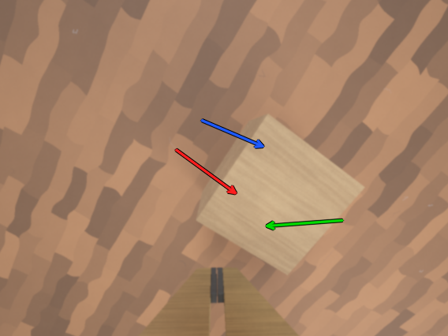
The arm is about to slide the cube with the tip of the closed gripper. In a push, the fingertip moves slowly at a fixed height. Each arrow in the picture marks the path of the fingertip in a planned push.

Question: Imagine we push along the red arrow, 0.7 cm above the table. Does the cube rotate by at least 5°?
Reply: Yes.
